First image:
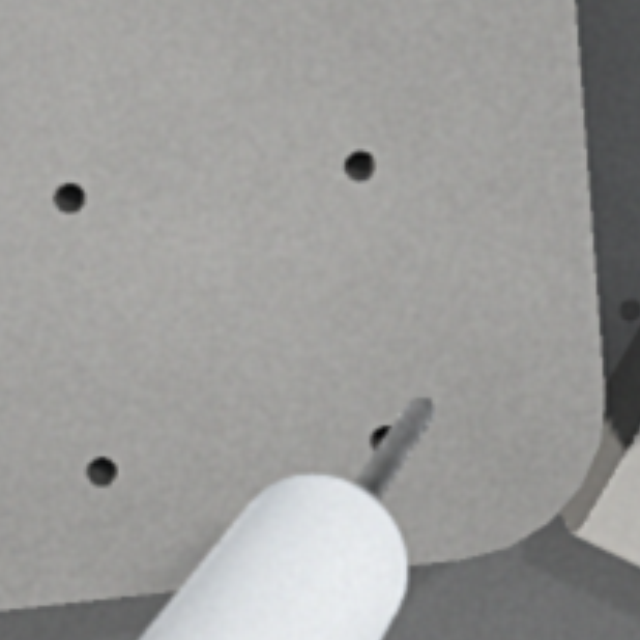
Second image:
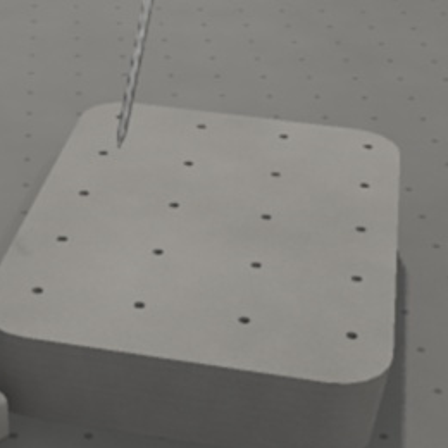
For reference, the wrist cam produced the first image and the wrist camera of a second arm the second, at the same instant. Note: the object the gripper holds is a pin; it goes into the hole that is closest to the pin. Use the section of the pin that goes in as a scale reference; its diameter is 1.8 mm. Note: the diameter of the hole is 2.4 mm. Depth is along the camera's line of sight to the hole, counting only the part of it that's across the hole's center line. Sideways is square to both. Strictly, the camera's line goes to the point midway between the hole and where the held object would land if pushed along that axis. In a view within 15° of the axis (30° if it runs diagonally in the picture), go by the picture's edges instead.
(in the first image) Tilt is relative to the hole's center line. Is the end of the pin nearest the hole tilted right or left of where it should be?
right

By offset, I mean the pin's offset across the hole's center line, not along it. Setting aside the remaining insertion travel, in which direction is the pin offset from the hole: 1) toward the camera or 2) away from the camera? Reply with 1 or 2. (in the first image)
2

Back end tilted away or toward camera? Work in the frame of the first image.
toward
